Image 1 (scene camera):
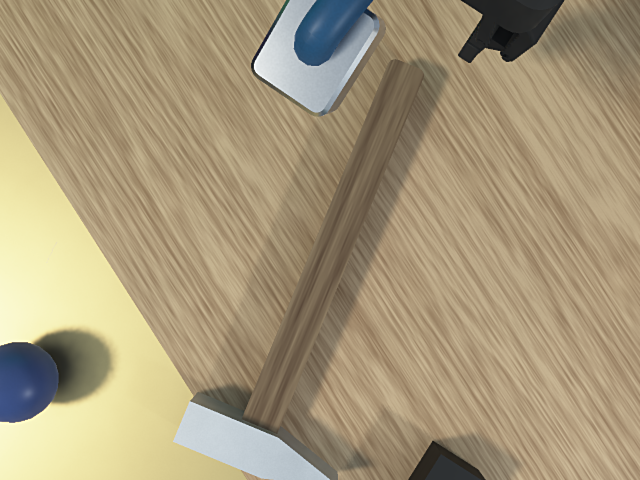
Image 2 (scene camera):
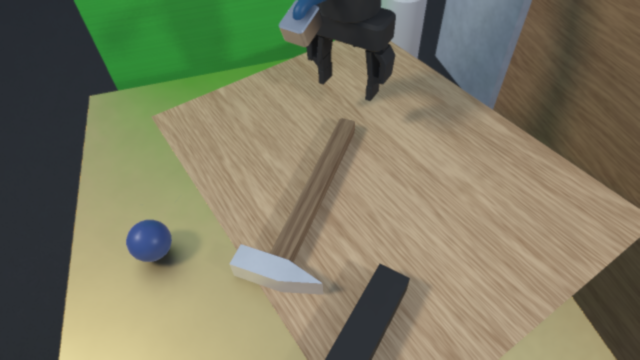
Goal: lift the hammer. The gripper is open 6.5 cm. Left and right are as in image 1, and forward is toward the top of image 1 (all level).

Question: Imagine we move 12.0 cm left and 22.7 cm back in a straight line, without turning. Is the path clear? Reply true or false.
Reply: true
